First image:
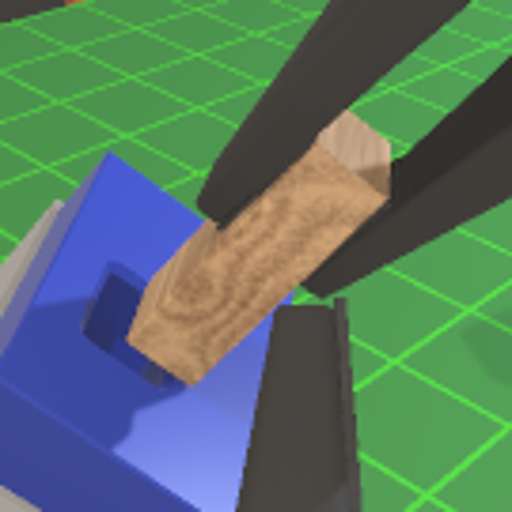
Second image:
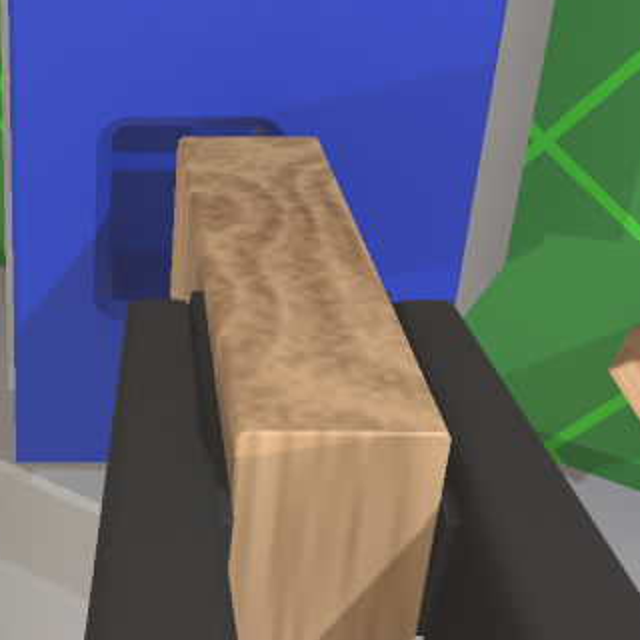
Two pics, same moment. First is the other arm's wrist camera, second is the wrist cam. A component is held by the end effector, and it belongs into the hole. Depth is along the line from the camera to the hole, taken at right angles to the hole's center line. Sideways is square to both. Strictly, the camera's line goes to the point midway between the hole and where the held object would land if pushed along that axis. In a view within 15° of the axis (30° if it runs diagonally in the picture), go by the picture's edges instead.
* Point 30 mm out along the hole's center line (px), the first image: (237, 220)
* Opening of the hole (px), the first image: (138, 323)
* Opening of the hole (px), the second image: (187, 223)
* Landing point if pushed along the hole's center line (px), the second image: (240, 214)
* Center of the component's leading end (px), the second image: (242, 220)
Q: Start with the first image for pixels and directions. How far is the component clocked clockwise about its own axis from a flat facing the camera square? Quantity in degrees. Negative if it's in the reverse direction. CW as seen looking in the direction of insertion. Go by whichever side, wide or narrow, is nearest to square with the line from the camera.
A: -16
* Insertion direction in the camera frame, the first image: [-0.62, 0.63, 0.48]
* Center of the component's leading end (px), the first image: (169, 333)
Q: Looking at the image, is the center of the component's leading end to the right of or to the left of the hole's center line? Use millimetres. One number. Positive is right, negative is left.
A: +5
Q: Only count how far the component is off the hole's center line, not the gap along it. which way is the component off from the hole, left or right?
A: right
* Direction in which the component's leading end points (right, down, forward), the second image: [0.01, -0.47, 0.88]
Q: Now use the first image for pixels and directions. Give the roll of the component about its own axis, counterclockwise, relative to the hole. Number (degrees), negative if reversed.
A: 0
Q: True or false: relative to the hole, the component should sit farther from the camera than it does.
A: False
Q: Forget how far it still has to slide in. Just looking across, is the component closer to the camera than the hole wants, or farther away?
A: farther away
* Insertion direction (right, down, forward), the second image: [0.01, -0.47, 0.88]
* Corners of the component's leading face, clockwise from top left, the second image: (177, 135), (319, 136), (302, 299), (169, 298)
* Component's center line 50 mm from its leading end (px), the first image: (344, 156)
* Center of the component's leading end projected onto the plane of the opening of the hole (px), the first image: (165, 337)
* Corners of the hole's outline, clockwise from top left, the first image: (114, 264), (186, 315), (164, 385), (86, 331)
